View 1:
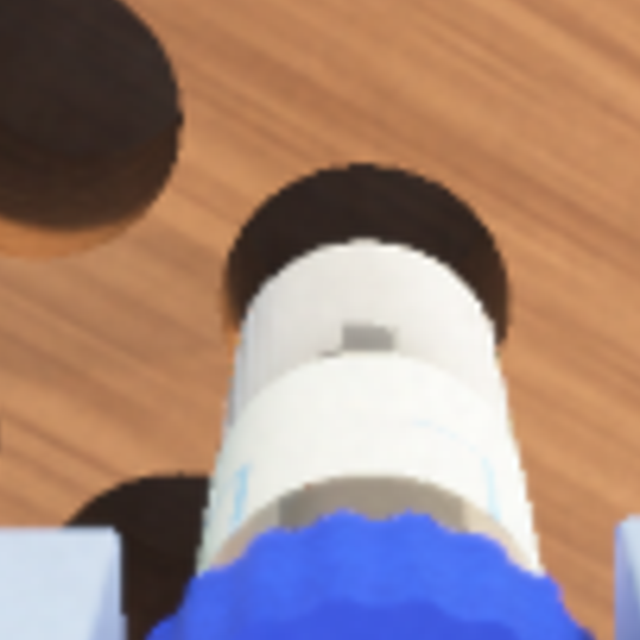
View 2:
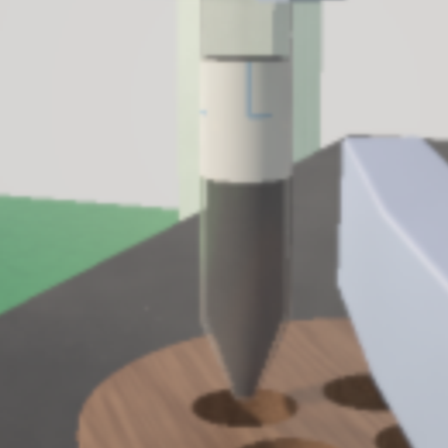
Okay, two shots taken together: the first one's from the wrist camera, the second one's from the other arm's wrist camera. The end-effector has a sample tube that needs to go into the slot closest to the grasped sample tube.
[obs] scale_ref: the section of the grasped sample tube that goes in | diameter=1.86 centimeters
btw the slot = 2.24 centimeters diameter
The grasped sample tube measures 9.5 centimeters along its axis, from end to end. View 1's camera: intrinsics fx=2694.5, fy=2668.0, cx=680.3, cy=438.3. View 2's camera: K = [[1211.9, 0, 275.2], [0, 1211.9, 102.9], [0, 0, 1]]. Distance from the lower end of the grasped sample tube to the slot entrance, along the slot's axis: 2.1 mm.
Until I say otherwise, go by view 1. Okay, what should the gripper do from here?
It's lined up and straight, so slide it straight in.
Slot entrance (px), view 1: (365, 305)
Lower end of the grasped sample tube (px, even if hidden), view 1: (365, 311)
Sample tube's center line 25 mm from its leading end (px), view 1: (367, 401)
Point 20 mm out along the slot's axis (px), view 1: (366, 373)
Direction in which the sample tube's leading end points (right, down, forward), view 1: [-0.11, -0.29, 0.95]
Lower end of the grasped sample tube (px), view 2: (244, 396)
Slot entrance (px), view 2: (244, 406)
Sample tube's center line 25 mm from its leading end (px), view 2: (245, 279)
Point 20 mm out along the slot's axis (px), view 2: (245, 312)
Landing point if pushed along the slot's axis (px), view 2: (244, 406)
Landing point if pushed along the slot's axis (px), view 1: (365, 305)
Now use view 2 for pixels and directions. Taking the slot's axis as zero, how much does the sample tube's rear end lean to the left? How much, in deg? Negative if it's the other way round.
0.0
